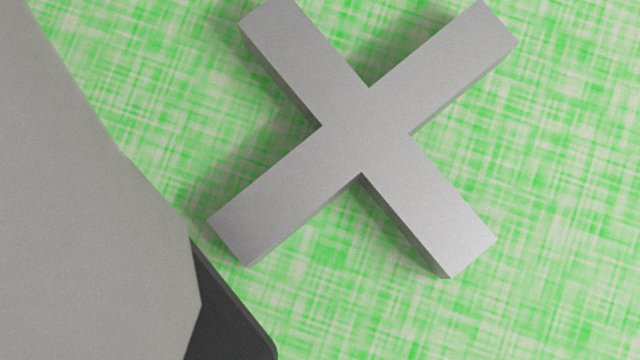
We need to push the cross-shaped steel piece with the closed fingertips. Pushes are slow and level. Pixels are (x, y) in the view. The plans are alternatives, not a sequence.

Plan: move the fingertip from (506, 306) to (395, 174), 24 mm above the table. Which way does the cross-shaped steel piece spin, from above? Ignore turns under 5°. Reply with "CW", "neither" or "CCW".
neither

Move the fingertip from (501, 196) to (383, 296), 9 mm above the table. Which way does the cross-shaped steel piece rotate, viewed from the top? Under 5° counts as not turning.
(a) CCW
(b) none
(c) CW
c

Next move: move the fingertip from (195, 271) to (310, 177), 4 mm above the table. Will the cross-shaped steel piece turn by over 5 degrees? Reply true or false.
false

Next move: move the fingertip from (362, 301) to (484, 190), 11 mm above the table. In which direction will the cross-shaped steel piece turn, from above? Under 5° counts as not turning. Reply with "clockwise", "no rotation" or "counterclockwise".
counterclockwise

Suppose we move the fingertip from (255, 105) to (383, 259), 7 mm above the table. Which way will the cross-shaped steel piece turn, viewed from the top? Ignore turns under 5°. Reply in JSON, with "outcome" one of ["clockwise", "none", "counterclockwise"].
{"outcome": "counterclockwise"}
